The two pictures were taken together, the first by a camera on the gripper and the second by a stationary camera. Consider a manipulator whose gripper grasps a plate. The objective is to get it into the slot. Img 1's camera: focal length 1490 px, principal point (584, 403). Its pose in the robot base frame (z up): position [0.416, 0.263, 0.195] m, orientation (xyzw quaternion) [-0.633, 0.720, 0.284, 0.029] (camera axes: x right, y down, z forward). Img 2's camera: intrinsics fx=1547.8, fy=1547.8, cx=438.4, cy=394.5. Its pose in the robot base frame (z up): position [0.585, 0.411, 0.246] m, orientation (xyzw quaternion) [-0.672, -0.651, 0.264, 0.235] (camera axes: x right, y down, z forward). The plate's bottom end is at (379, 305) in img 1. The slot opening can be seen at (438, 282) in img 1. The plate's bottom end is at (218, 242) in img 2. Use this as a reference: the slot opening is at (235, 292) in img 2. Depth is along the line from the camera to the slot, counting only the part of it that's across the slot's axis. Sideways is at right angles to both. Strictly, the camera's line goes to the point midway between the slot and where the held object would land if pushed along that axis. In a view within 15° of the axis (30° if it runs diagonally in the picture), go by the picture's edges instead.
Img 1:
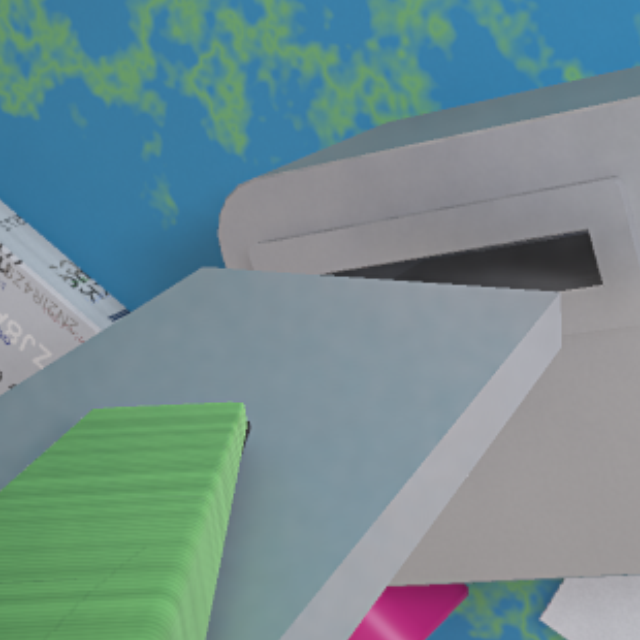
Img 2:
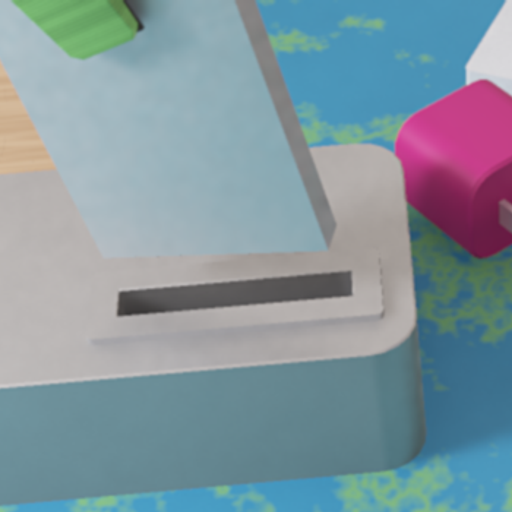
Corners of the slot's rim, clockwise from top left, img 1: (290, 280), (587, 230), (601, 285), (307, 329)
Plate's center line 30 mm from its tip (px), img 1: (272, 400)
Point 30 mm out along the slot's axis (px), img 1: (308, 364)
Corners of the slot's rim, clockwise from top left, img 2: (118, 290), (351, 269), (352, 295), (116, 316)
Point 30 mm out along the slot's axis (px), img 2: (210, 173)
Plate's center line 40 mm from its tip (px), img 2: (140, 67)
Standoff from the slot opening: 15.0 mm
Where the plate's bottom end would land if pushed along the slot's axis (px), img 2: (230, 299)
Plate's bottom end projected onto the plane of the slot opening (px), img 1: (439, 268)

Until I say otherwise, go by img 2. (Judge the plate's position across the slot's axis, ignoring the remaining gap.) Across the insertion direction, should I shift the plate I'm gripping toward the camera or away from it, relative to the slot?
I should shift it away from the camera.

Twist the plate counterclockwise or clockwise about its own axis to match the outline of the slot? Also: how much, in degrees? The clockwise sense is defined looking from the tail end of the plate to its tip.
Counterclockwise, 15.2°

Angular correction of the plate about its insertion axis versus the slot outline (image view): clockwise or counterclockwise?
counterclockwise

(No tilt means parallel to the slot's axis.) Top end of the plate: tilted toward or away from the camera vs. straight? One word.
away

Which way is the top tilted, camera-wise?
Away from the camera.

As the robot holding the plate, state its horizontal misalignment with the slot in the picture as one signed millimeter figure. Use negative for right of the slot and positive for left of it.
+1.1 mm
